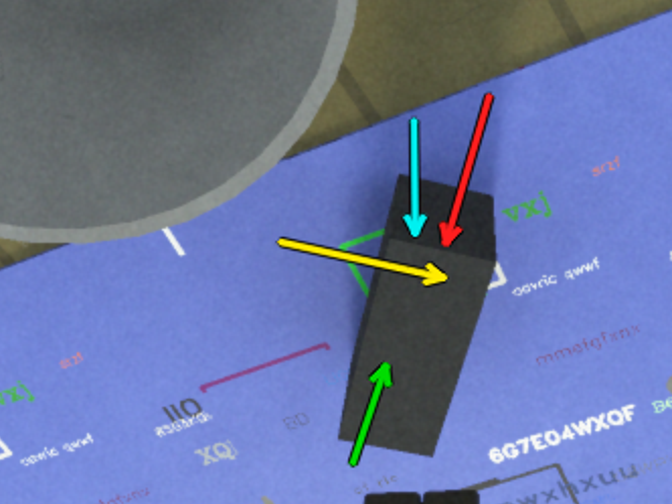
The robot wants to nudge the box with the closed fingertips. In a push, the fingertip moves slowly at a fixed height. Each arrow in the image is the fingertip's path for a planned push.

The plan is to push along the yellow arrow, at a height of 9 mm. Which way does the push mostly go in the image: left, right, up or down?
right

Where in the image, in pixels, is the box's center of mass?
(415, 316)

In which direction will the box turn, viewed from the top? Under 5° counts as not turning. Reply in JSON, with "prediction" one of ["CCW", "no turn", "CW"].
{"prediction": "CW"}
